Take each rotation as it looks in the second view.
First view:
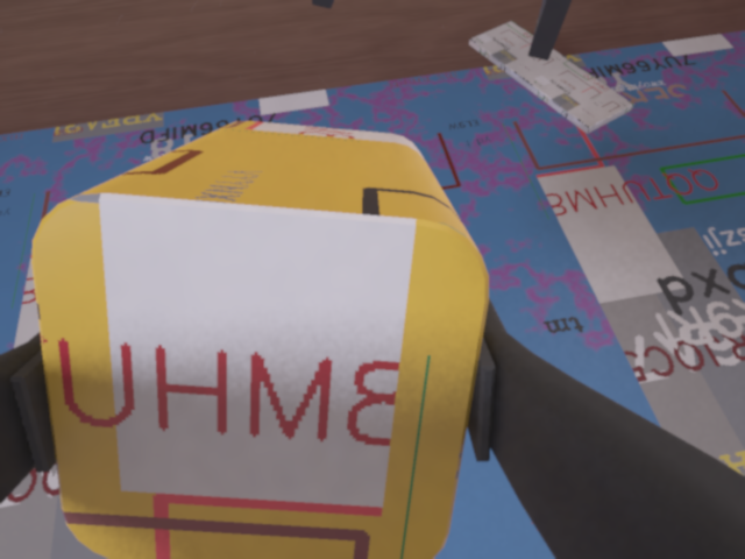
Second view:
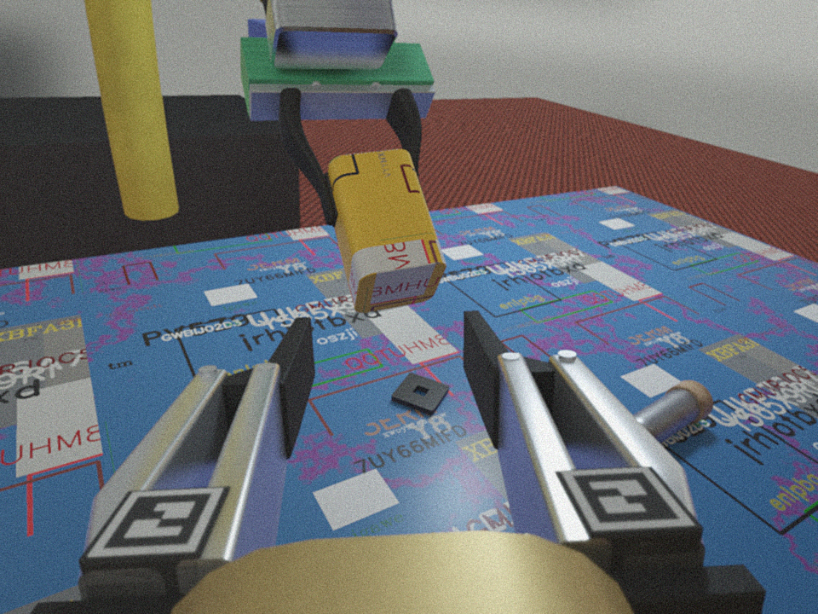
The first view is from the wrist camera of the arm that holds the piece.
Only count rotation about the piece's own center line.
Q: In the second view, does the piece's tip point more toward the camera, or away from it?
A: Toward
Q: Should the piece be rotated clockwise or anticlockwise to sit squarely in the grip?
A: Clockwise
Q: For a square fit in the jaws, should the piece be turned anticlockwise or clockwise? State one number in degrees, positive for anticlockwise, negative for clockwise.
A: -6
